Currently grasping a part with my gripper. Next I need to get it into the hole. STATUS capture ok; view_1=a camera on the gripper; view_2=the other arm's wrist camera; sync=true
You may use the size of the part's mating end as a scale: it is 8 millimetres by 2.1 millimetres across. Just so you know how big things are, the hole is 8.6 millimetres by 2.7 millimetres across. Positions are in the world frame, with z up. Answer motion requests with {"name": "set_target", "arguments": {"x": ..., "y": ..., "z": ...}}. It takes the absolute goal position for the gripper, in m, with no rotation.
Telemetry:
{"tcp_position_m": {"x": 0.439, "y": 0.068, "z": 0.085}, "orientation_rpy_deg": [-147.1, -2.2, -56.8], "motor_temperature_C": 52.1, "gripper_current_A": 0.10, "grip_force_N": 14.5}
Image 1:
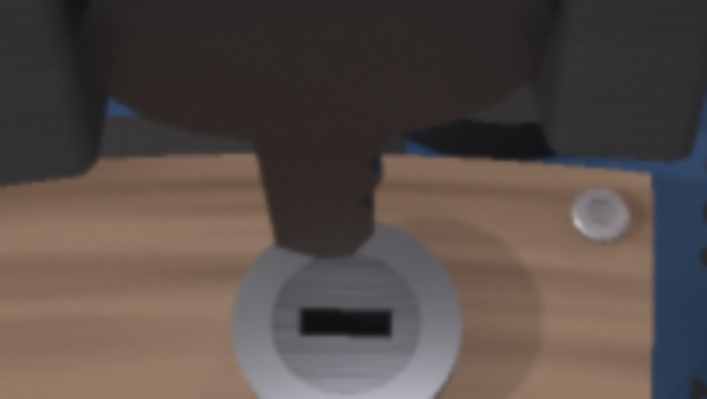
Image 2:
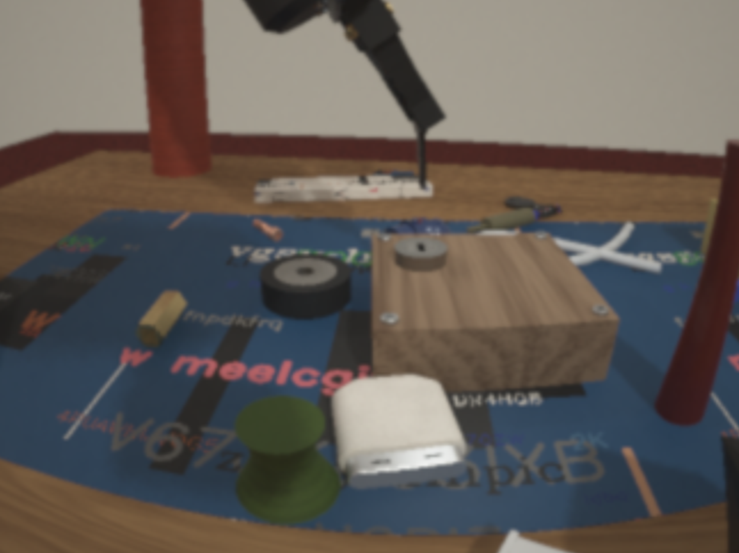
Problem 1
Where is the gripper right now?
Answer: {"x": 0.439, "y": 0.068, "z": 0.085}

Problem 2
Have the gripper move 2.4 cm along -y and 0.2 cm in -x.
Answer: {"name": "set_target", "arguments": {"x": 0.437, "y": 0.044, "z": 0.085}}
